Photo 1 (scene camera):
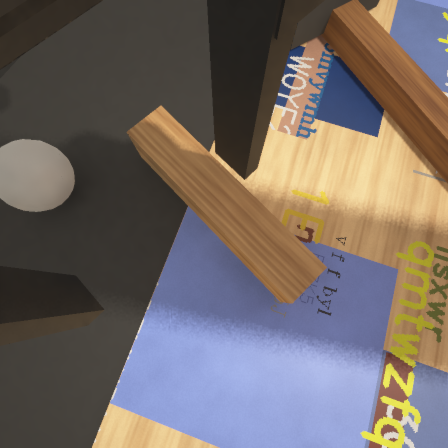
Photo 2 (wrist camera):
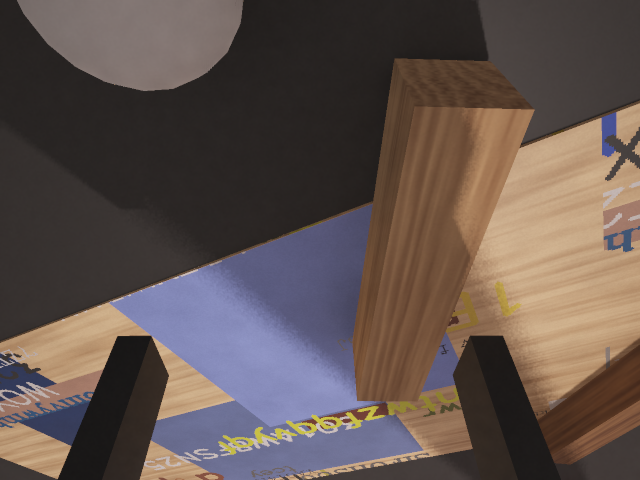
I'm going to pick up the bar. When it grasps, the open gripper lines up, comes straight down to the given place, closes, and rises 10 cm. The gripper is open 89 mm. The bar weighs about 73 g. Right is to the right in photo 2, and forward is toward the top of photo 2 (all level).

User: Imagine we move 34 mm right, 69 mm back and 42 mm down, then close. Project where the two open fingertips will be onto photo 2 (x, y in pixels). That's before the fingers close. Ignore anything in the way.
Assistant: [291, 357] and [474, 357]

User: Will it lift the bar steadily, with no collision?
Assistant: Yes
